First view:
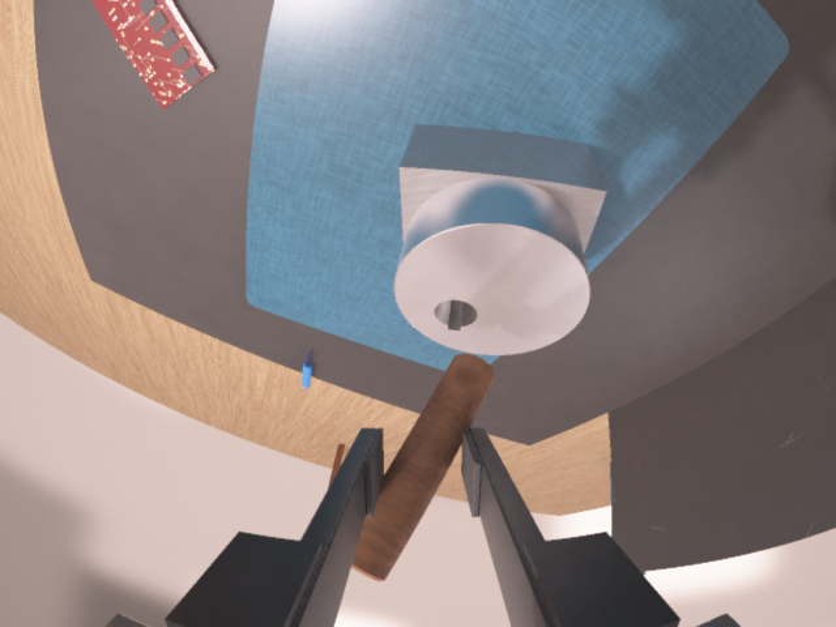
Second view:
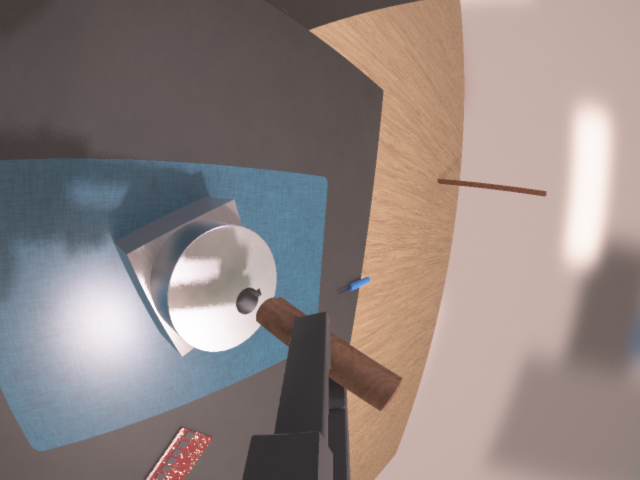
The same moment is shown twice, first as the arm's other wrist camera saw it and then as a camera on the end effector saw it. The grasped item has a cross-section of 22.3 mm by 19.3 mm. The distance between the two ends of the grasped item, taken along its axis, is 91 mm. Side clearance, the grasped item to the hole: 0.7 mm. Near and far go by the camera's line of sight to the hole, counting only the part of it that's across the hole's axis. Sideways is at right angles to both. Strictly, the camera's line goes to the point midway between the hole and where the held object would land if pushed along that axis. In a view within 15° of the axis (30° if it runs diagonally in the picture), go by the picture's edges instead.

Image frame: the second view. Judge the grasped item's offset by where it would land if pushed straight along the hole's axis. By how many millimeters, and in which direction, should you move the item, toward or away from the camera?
12.3 mm away from the camera
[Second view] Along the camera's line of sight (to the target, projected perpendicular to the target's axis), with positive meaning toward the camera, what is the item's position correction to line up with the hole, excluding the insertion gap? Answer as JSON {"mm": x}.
{"mm": -12.3}
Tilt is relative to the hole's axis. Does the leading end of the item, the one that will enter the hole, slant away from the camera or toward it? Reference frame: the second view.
toward
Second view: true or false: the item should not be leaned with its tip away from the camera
false
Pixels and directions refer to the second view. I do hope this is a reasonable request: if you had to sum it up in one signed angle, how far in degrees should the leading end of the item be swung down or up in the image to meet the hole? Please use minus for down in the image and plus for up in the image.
-11°
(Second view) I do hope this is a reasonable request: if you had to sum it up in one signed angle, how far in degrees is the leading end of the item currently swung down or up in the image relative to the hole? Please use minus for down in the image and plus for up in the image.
+11°
